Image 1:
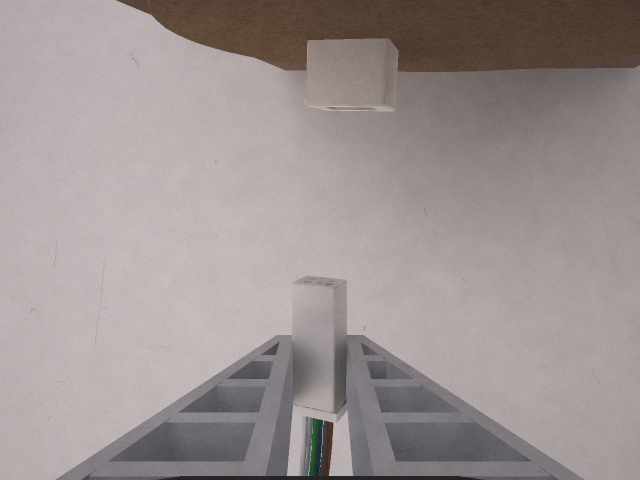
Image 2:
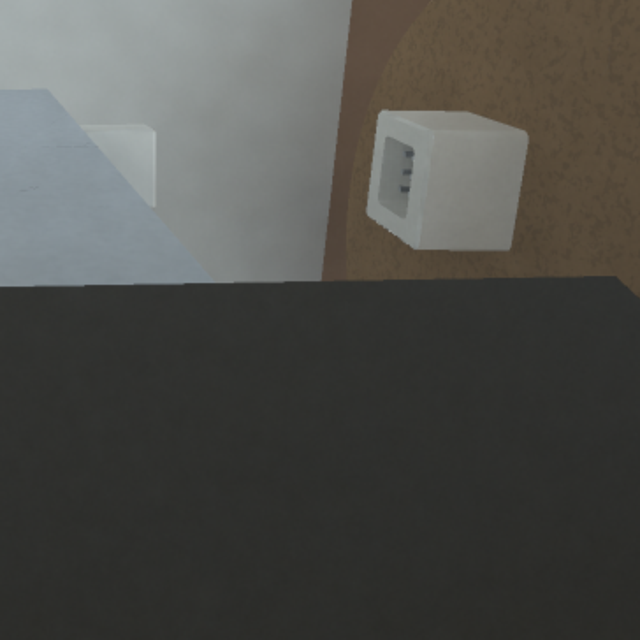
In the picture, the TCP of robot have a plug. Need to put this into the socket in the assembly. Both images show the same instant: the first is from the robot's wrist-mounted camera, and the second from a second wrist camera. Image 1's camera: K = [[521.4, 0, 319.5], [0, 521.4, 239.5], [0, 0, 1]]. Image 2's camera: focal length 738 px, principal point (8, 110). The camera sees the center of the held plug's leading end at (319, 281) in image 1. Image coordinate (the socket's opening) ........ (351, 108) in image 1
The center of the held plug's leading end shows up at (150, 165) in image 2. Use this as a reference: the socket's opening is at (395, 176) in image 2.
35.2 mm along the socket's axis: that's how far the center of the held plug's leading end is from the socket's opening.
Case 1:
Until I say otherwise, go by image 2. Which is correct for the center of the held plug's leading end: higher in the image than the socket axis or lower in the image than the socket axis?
Higher
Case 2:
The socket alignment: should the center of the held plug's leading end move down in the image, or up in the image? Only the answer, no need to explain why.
Down
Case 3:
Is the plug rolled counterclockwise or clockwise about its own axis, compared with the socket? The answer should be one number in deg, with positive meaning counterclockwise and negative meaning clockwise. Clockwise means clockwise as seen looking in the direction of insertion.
7
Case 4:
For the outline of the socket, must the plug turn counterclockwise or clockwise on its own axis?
Clockwise
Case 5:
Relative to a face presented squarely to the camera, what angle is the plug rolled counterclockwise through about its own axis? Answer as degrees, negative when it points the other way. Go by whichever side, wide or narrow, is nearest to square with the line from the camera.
-9
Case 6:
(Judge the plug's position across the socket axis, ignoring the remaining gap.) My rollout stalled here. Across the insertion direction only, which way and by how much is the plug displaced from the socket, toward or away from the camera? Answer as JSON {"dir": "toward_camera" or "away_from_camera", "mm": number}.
{"dir": "toward_camera", "mm": 8.5}
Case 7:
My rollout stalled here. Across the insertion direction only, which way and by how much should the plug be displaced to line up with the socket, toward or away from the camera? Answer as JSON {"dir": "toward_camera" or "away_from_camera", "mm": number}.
{"dir": "away_from_camera", "mm": 8.5}
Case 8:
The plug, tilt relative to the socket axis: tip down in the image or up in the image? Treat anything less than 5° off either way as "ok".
ok
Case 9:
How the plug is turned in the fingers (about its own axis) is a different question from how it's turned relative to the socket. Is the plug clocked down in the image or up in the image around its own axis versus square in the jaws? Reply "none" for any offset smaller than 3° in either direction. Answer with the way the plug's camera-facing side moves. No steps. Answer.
Up
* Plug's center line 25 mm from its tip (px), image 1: (319, 394)
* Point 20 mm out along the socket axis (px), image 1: (347, 205)
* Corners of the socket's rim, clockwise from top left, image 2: (385, 134), (415, 148), (405, 221), (377, 202)
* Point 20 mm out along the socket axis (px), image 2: (249, 174)
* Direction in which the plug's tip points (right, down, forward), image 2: [1.00, -0.02, 0.00]
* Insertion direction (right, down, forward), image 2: [1.00, 0.02, 0.00]
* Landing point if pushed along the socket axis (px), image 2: (431, 169)
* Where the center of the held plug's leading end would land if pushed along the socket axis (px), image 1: (325, 105)
